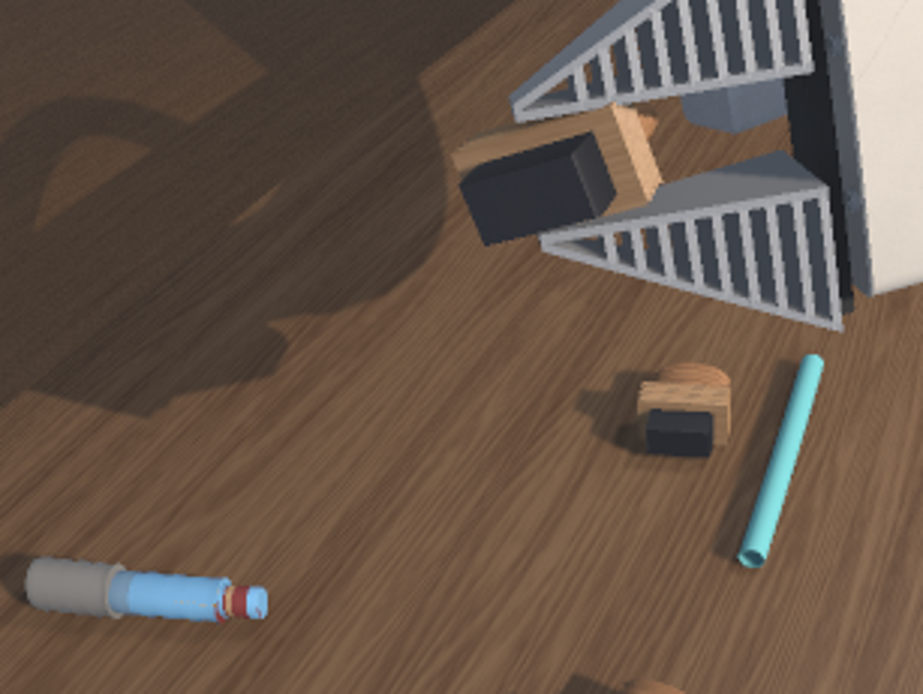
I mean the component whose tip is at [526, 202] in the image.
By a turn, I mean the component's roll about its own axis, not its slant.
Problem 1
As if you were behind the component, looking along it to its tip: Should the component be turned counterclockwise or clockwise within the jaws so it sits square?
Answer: counterclockwise
